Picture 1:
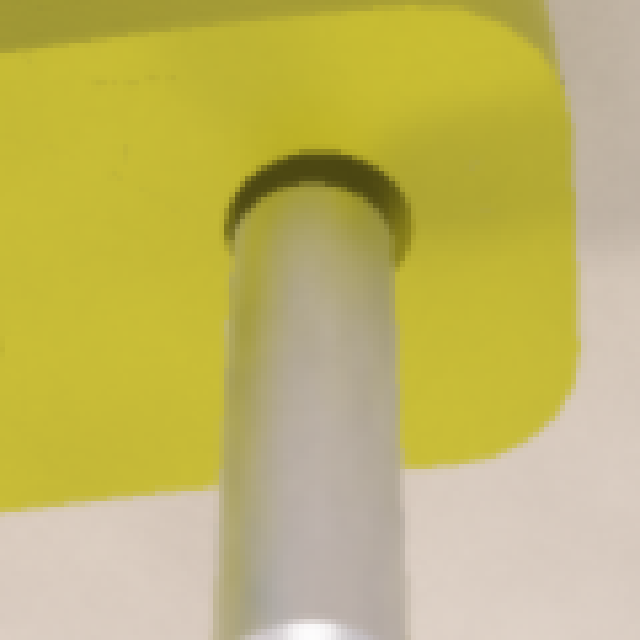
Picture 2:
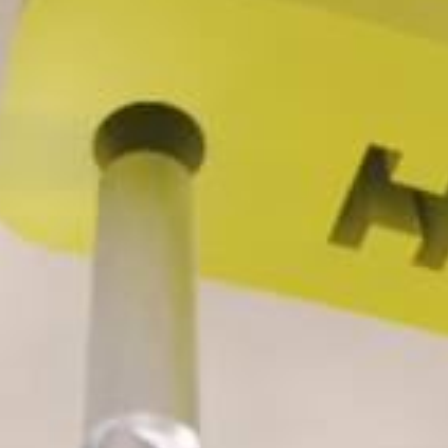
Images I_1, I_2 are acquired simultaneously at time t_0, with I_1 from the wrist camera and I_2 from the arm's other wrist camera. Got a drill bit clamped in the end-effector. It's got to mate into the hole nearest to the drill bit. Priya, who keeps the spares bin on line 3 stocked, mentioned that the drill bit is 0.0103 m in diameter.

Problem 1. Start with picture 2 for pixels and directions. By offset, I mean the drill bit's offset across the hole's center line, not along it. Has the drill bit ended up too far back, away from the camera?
Yes
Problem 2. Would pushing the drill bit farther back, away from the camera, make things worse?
Yes
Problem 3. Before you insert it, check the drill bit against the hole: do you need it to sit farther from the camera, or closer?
Closer
